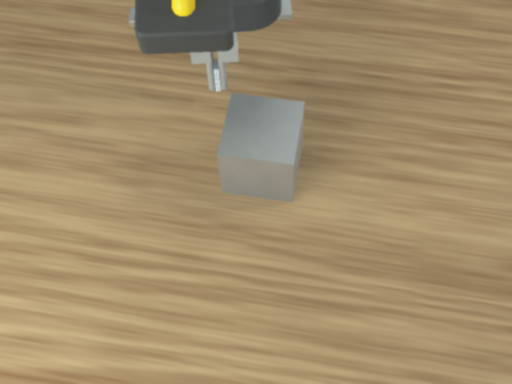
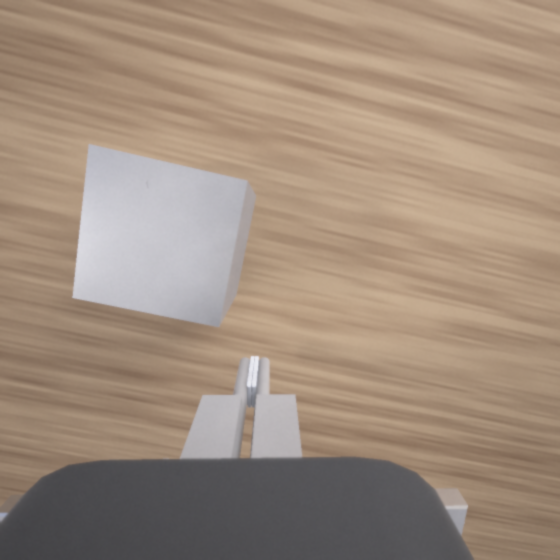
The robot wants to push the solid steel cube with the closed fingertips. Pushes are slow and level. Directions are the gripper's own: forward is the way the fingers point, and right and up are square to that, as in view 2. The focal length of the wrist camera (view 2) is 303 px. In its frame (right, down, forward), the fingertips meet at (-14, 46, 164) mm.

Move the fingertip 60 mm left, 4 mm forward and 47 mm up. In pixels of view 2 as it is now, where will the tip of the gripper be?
(135, 280)

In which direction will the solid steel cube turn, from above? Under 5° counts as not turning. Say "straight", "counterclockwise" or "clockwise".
clockwise
